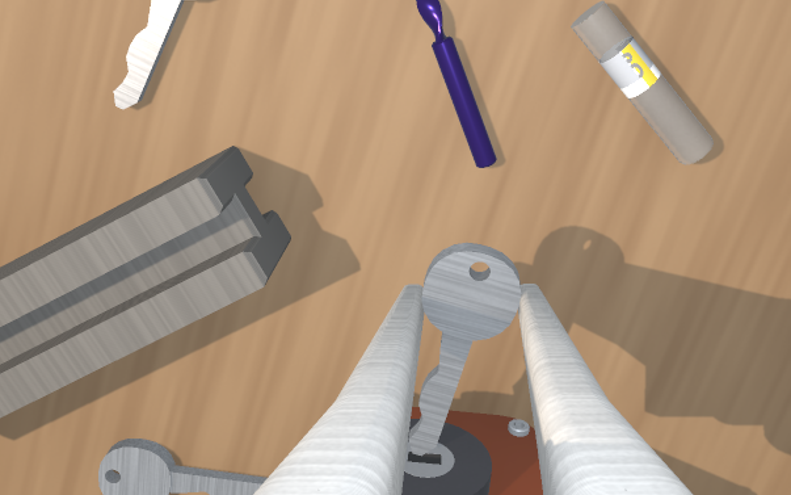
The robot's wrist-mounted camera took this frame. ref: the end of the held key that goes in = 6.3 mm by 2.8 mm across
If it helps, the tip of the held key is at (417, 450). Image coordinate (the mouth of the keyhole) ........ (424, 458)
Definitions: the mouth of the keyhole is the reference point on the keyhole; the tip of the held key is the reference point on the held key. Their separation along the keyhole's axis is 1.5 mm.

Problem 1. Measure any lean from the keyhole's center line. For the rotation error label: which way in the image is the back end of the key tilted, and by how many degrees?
Right, 11°

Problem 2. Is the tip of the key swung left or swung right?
It's swung left.

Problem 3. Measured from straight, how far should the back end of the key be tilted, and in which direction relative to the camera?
4°, away from the camera

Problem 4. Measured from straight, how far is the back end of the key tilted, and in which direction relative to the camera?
4°, toward the camera

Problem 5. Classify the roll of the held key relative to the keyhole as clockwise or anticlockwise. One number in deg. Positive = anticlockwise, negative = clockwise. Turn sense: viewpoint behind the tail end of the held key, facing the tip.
-1

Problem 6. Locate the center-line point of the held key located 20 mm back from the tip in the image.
(444, 369)

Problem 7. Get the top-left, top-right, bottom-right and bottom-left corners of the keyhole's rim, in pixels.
(408, 451), (441, 454), (441, 464), (407, 461)

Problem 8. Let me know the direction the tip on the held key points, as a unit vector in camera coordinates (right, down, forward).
[-0.29, 0.91, 0.29]

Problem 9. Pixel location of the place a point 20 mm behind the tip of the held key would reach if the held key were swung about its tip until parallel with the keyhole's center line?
(426, 362)

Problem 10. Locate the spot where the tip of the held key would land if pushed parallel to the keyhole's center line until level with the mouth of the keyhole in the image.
(416, 456)
